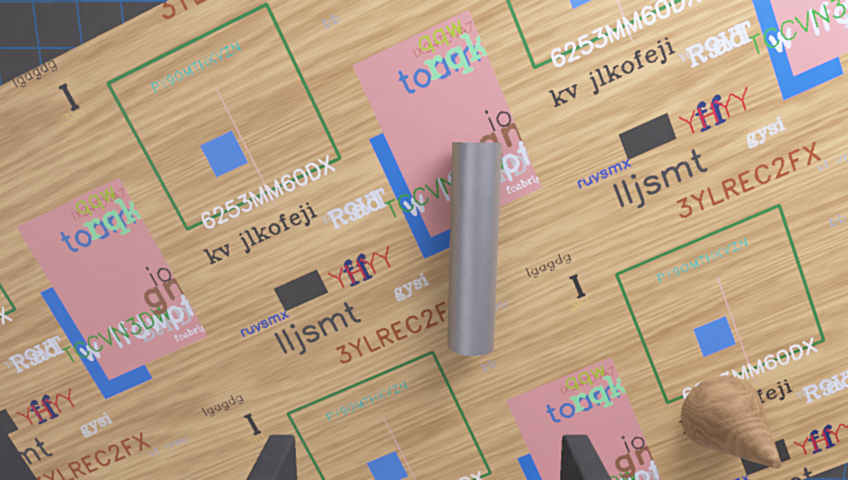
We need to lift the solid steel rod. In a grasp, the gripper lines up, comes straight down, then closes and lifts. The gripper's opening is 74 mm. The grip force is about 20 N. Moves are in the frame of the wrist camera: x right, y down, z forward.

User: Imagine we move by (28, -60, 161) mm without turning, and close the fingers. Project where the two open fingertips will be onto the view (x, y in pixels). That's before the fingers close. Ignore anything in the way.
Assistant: (411, 248) and (536, 247)

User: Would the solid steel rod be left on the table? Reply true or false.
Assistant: false

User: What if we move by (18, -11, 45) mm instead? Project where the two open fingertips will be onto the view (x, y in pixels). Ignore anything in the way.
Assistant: (374, 387) and (576, 386)

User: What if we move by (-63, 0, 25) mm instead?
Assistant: (124, 435) and (347, 435)

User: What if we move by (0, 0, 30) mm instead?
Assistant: (318, 431) and (537, 431)

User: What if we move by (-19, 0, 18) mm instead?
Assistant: (251, 444) and (485, 444)

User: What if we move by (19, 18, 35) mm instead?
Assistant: (376, 476) and (588, 476)

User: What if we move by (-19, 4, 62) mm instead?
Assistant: (287, 410) and (471, 410)
